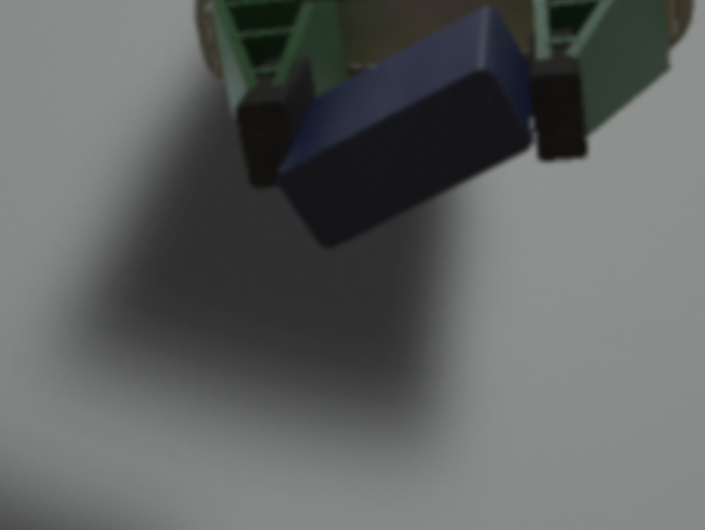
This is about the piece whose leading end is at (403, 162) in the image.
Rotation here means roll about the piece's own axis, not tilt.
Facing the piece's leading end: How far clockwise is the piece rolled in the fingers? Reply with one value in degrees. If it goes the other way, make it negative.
-23
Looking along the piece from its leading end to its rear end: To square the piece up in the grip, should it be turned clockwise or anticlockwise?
clockwise
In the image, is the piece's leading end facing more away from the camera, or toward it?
toward
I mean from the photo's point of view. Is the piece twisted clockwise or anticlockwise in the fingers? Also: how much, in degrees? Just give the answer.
23° anticlockwise
